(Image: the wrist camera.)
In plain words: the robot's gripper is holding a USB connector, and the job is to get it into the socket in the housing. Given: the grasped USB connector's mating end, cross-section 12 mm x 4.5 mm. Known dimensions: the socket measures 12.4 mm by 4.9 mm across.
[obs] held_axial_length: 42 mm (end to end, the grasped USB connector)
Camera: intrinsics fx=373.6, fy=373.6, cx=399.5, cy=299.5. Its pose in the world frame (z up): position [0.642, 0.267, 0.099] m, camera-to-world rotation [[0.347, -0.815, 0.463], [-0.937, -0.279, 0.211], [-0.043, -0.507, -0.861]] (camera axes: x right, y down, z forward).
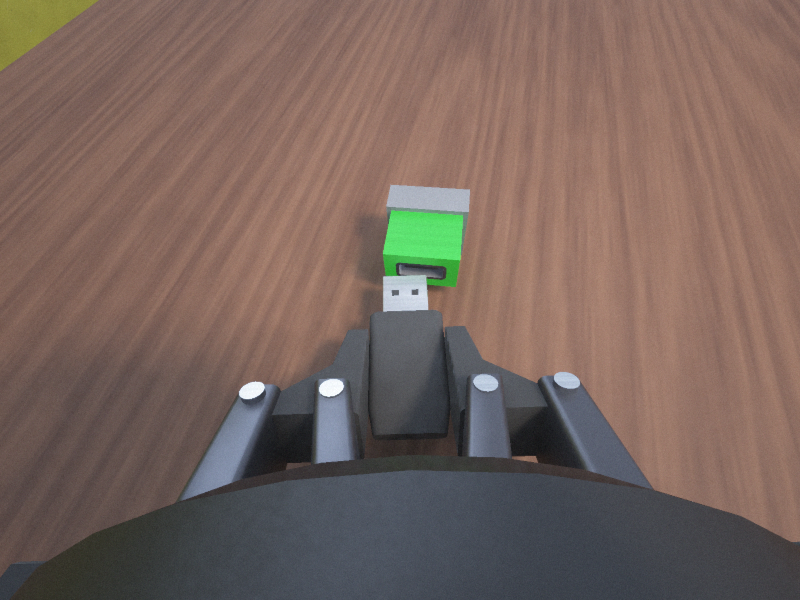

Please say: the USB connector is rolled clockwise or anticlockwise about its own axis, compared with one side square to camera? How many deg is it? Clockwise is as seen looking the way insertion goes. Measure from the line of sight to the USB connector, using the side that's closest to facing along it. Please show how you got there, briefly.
Across its leading end, its midline runs from [383, 280] to [425, 278]
Square to the camera, that would run from [383, 280] to [425, 278]
So it's rolled about 0°
=> 0 degrees

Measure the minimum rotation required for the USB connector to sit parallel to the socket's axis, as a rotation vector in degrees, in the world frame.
[0, -1, -9]

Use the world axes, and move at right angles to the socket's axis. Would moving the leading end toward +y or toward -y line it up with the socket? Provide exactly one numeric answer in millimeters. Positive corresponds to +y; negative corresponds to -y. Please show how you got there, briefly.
Move to the right ≈ 4.2 mm, along [0.22, -0.97, -0.09]
Move away from the viewer ≈ -1.5 mm, along [-0.02, 0.09, -1.00]
y: 4.2 × -0.97 + -1.5 × 0.09 = -4.2 mm
=> -4.2

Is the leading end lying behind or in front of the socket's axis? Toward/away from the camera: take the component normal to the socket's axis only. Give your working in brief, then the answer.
Leading end at [404, 279], socket at [421, 271]
Gap along the axis ≈ 2.6 mm
Pushed straight in, it lands at [405, 272]
Its miss has a component of 3.0 px away from the viewer
Scale that way ≈ 2.0 px/mm
Offset = 3.0 / 2.0 = 1.5 mm
=> behind

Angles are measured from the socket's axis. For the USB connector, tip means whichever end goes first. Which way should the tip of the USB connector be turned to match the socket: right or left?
Right

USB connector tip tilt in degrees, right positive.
-9

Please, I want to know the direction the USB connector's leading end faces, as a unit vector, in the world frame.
[0.93, 0.37, -0.01]

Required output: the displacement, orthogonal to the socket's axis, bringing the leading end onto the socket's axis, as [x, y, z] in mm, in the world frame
[1.0, -4.2, 1.1]

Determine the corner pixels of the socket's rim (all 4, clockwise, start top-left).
[398, 264], [443, 268], [442, 278], [399, 274]

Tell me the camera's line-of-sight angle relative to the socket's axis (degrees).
55

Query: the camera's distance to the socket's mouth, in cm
10.6 cm

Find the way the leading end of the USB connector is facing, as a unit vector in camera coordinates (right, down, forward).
[-0.02, -0.86, 0.52]
